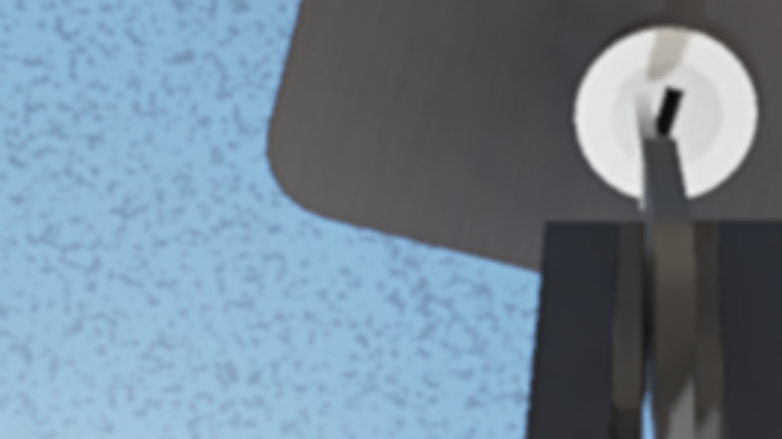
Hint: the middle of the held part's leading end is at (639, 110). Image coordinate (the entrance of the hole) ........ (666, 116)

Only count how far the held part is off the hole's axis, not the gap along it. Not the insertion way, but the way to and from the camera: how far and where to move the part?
2.2 mm farther from the camera

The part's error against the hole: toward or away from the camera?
Toward

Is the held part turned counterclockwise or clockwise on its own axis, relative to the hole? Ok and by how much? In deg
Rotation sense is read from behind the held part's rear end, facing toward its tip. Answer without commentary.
counterclockwise, 18 degrees

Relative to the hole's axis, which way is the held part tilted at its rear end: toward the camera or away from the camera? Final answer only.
away

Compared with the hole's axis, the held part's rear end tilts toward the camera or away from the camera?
away

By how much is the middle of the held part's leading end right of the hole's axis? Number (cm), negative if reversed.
-0.27

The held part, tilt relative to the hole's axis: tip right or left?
right

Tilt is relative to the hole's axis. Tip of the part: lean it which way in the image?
Left

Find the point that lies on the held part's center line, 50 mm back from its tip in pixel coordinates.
(671, 335)

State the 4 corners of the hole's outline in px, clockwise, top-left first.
(665, 84), (686, 90), (667, 147), (647, 142)

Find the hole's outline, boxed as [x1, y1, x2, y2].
[647, 84, 686, 147]

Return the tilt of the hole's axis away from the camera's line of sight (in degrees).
18 degrees

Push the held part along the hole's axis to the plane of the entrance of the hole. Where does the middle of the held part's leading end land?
(637, 103)

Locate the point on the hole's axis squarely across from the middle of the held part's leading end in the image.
(668, 123)
